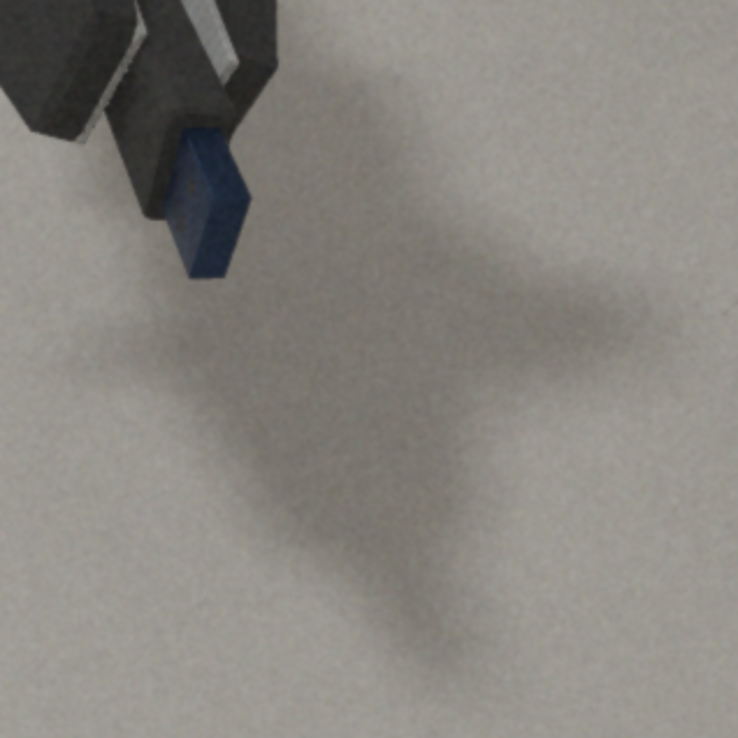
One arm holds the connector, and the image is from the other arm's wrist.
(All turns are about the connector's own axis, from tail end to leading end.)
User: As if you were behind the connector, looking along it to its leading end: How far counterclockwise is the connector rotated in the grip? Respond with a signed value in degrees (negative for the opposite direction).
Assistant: -15

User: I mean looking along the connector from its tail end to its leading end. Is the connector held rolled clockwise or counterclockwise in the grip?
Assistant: clockwise
